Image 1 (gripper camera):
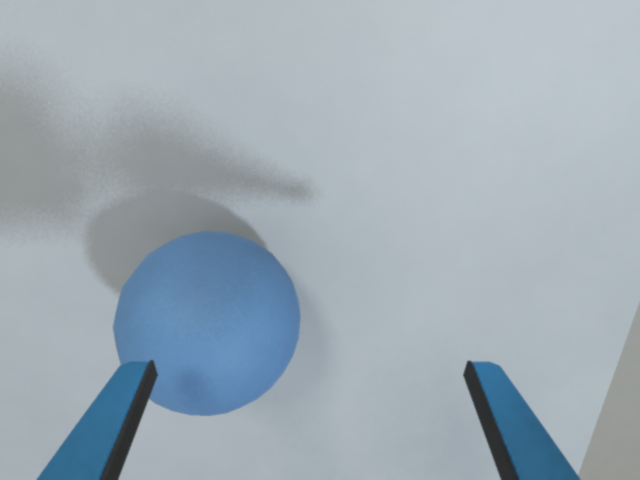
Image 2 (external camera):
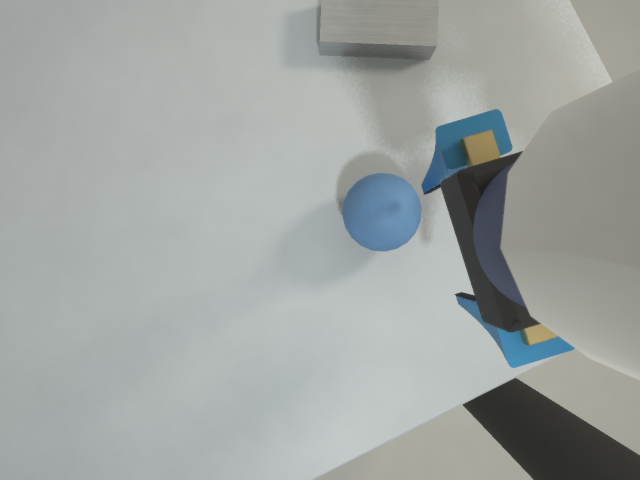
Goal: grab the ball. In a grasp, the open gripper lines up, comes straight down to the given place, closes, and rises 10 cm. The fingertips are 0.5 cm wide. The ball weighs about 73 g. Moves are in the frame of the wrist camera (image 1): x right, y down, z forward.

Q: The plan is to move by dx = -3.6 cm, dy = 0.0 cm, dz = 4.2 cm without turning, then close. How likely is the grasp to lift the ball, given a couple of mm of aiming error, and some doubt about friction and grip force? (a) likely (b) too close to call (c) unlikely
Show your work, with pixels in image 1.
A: Open fingertips: [96, 328] and [313, 328]
Their height above the table: 3.8 cm
Way in: clear.
The fingers overlap it by 2.3 cm from their tips.
Width at the pads: 5.8 cm
Once gripped, the pads press on it about 10° from head-on.
Weight: about 73 g
Center of mass: [211, 319], 0.4 cm horizontally from the middle of where it's gripped
The pads can hold that.
Answer: a

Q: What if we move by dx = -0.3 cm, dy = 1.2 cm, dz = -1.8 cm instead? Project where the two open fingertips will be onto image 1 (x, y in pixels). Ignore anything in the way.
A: [101, 459] and [481, 458]

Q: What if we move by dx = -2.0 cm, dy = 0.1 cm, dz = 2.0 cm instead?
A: [111, 348] and [367, 348]

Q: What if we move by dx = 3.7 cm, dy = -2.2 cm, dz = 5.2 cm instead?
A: [317, 260] and [517, 261]
